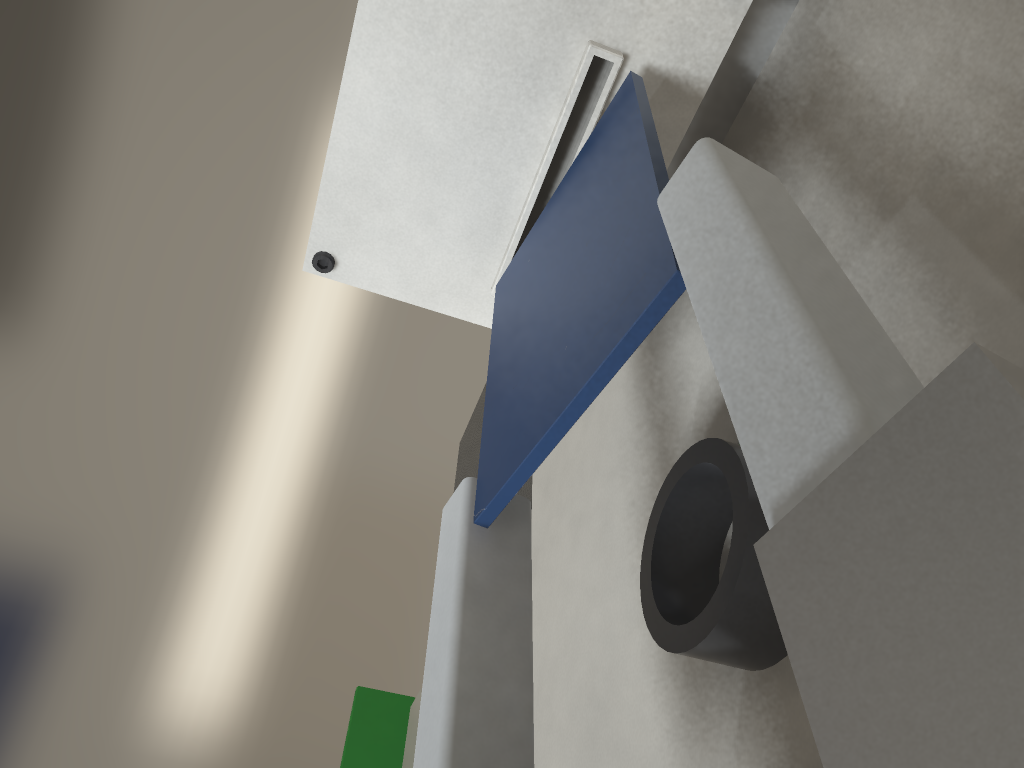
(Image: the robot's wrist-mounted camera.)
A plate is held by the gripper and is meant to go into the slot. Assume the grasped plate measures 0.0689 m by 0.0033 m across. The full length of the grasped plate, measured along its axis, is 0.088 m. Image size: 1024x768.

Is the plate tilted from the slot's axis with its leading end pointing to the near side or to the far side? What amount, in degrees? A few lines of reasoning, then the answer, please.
If it were straight, the plate would be seen about 24° from end-on
It's seen about 26° from end-on
Its tail end leans 26 - 24 = 2° to the far side, so its leading end points to the near side
=> 2° to the near side
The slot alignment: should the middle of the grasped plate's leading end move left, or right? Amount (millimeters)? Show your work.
Leading end at (561, 191), slot at (550, 189)
Gap along the axis ≈ 4.1 mm
Pushed straight in, it lands at (561, 185)
Its miss has a component of 11.3 px right
Scale that way ≈ 3.75 px/mm
Offset = 11.3 / 3.75 = 3.0 mm
=> 3.0 mm left
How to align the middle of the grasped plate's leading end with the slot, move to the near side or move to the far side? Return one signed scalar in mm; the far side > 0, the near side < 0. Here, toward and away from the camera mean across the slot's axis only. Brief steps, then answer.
Leading end at (561, 191), slot at (550, 189)
Gap along the axis ≈ 4.1 mm
Pushed straight in, it lands at (561, 185)
Its miss has a component of 3.7 px to the near side
Scale that way ≈ 3.53 px/mm
Offset = 3.7 / 3.53 = 1.0 mm
=> 1.0
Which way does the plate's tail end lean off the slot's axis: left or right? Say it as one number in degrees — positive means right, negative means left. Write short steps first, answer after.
Leading end at (561, 191)
50 mm back along its center line: (564, 299)
If it were straight, that would be at (568, 291)
The difference has a component of 4.1 px left
At about 4.71 px/mm, that's 4.1 / 4.71 = 0.9 mm
Its tail end leans asin(0.9 / 50) = 1° that way, so its leading end points right
=> -1
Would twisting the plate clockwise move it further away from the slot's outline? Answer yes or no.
Yes
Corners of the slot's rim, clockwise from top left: (594, 54), (614, 62), (515, 298), (498, 292)
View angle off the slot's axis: 24°
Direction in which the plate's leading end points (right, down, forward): [0.04, -0.66, 0.75]
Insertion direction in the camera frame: [0.02, -0.63, 0.78]
